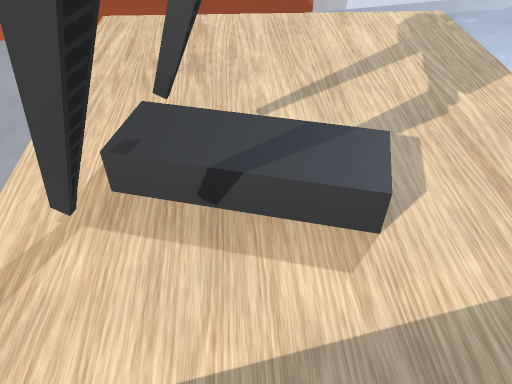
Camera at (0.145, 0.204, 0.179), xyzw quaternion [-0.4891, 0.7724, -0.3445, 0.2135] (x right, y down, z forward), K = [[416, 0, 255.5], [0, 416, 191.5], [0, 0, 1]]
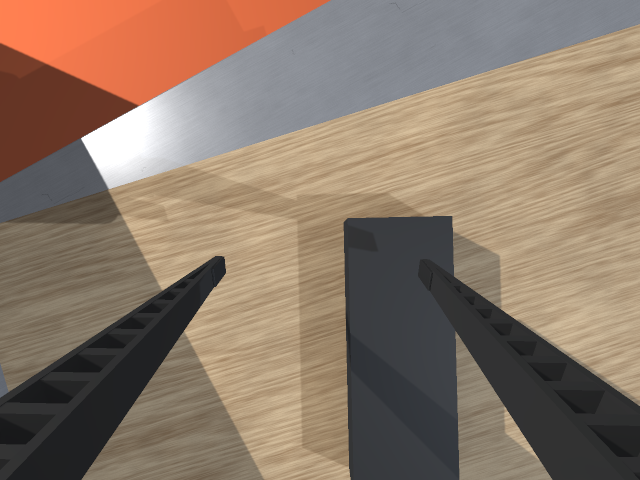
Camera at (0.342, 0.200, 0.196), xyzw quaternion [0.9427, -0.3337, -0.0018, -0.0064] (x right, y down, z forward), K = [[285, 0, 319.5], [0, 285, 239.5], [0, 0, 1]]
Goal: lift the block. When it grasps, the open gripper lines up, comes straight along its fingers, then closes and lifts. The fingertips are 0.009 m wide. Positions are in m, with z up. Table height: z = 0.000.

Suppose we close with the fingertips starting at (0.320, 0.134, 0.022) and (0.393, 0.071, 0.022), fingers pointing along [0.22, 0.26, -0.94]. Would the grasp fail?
Yes

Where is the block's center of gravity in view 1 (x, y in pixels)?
(250, 161)
